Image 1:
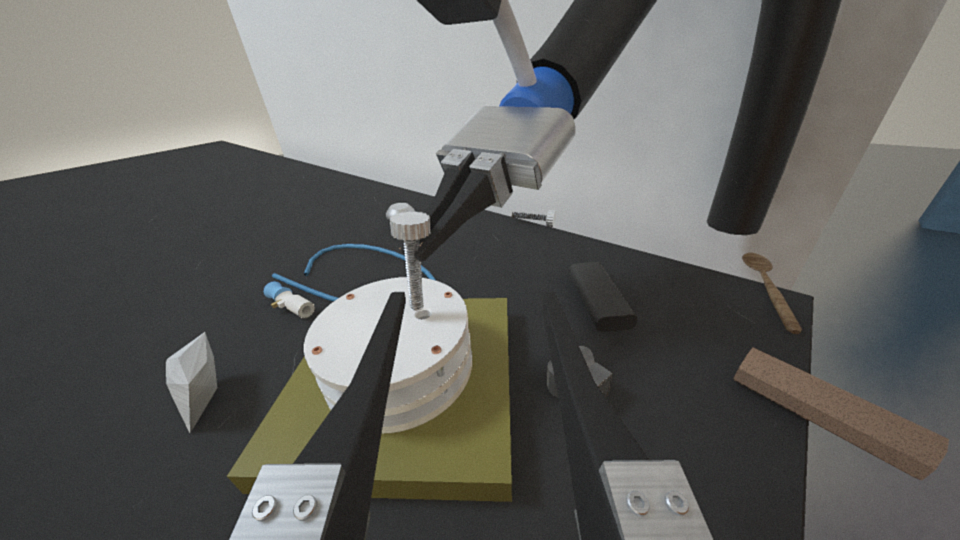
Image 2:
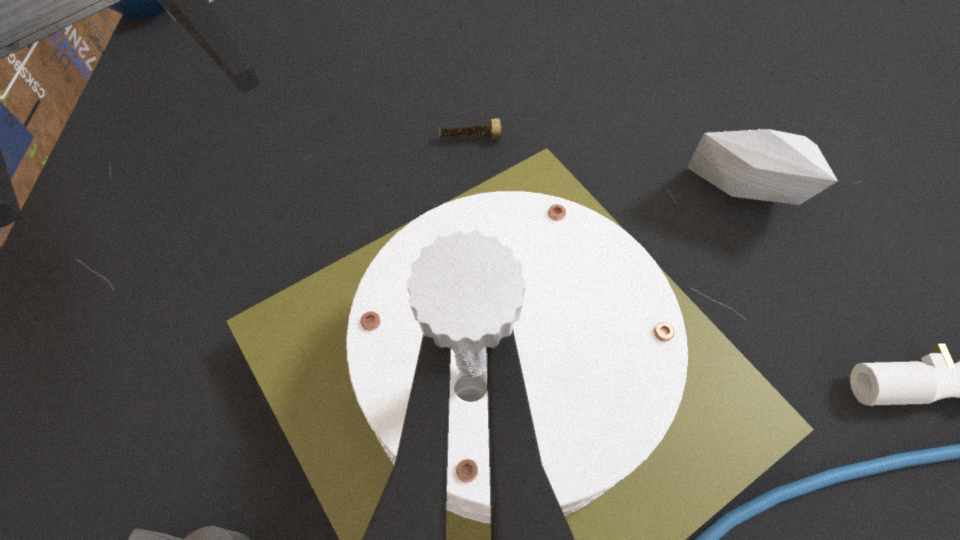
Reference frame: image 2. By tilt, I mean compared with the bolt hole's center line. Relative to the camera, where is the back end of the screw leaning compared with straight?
Toward the camera

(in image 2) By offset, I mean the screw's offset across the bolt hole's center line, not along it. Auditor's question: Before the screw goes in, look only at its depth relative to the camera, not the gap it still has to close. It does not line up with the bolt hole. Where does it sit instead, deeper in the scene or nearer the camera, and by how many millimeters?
Deeper in the scene, 4 mm

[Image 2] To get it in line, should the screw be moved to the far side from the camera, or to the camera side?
To the camera side, 4 mm.
